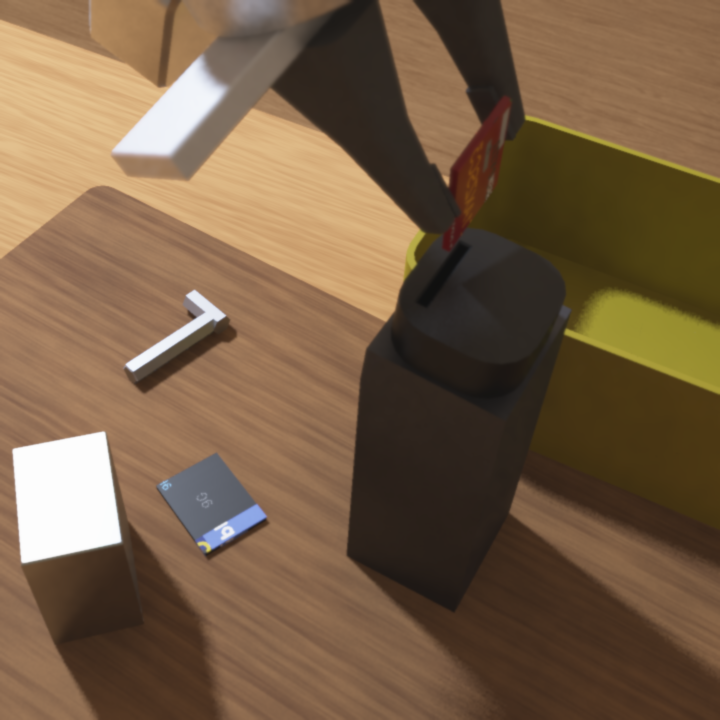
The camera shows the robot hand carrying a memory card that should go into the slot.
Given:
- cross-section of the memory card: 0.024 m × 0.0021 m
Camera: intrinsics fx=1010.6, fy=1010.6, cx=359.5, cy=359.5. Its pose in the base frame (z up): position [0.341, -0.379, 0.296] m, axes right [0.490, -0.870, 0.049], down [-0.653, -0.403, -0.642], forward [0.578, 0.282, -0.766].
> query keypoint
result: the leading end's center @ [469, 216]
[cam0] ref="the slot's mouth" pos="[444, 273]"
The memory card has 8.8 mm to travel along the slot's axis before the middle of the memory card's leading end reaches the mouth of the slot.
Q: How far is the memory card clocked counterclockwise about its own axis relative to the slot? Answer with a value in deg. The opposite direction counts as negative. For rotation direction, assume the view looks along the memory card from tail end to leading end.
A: -2
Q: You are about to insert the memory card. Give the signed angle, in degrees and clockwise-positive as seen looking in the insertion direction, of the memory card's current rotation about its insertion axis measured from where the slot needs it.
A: +2°
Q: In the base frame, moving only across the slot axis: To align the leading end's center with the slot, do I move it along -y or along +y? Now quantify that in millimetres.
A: 1.0 mm -y
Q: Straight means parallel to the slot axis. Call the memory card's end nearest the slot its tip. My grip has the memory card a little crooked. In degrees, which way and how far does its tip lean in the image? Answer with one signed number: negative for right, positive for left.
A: -4°
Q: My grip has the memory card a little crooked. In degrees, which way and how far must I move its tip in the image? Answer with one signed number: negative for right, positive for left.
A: 4°
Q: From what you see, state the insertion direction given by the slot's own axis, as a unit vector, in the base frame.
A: [0.00, 0.08, -1.00]
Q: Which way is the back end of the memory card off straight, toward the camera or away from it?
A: Toward the camera, by 12°.
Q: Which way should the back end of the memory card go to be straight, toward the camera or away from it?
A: Away from the camera, by 12°.
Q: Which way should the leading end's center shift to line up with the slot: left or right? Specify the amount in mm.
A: 2.4 mm left
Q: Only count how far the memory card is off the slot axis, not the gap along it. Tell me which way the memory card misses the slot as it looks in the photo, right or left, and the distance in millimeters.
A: Right, 2.4 millimeters
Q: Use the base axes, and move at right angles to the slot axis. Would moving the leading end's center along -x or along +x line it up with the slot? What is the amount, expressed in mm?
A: 12.9 mm -x
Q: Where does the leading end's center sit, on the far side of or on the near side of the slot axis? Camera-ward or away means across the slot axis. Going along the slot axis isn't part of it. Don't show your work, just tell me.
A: Far side
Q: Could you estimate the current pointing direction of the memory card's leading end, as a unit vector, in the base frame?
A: [0.23, 0.06, -0.97]
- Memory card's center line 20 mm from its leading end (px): [477, 166]
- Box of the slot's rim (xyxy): [416, 241, 470, 306]
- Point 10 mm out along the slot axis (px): [451, 245]
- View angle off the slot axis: 44 deg
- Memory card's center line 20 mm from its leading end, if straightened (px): [487, 154]
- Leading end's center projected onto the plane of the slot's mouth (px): [462, 241]
